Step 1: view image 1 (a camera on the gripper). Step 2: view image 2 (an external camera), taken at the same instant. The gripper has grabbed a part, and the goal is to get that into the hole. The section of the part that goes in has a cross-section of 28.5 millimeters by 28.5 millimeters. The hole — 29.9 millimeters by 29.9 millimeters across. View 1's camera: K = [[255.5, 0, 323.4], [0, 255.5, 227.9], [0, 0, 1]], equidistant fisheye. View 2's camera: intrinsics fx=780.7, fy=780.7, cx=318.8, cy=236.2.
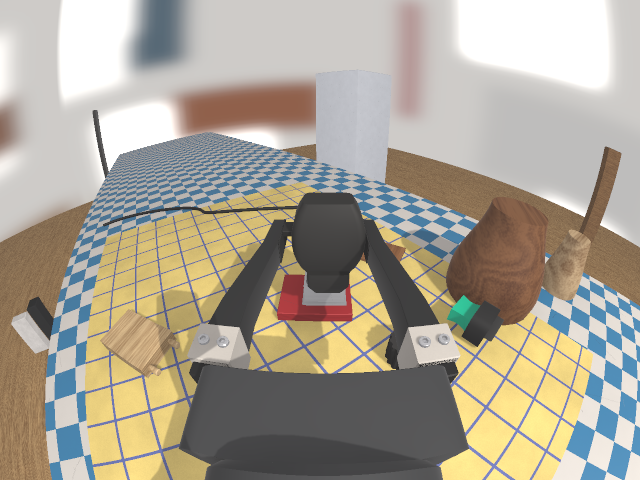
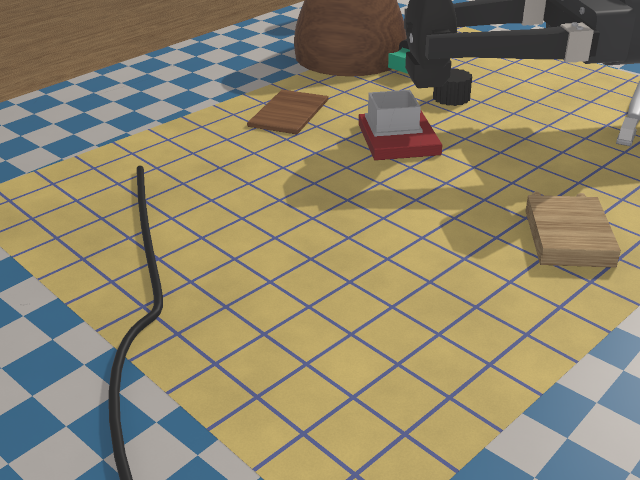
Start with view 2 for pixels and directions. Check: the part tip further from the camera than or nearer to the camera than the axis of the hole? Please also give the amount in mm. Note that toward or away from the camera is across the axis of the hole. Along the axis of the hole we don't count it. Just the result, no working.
further, 9 mm

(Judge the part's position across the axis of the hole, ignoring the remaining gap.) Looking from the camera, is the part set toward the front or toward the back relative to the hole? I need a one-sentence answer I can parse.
It is set toward the back.

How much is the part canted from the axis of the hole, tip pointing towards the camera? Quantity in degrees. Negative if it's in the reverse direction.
0

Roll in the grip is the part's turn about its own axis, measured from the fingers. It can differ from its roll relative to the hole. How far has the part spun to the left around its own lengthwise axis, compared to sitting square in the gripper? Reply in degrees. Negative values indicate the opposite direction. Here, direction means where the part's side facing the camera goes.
0

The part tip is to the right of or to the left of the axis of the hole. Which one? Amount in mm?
right, 24 mm

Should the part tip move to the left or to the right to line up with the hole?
left
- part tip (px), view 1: (327,283)
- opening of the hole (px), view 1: (324,273)
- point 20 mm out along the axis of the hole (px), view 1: (324,253)
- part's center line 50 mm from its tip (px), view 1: (328,224)
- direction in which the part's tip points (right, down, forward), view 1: [0.00, 0.87, 0.49]
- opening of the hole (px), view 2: (394,99)
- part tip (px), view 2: (426,82)
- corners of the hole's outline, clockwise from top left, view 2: (370,93), (408,90), (418,106), (378,108)
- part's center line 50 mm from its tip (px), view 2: (431,17)
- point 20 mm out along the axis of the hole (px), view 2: (395,74)
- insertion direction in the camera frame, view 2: [0.01, 0.83, 0.55]
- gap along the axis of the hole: 11 mm
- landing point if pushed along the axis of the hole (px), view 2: (425,95)
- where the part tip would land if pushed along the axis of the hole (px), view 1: (327,294)

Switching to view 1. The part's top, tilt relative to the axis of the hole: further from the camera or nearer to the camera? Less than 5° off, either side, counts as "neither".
neither

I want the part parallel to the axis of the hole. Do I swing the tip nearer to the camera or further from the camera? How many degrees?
0°
